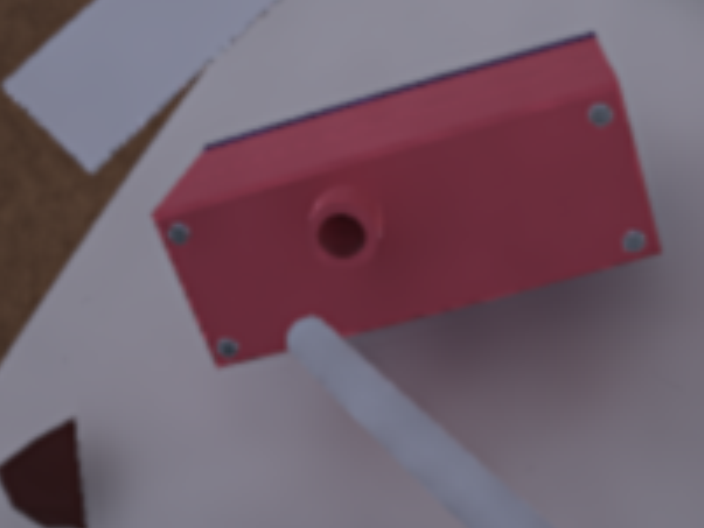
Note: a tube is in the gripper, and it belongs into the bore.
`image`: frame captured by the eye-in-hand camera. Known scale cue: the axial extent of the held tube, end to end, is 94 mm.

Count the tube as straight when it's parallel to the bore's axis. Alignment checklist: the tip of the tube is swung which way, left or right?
left
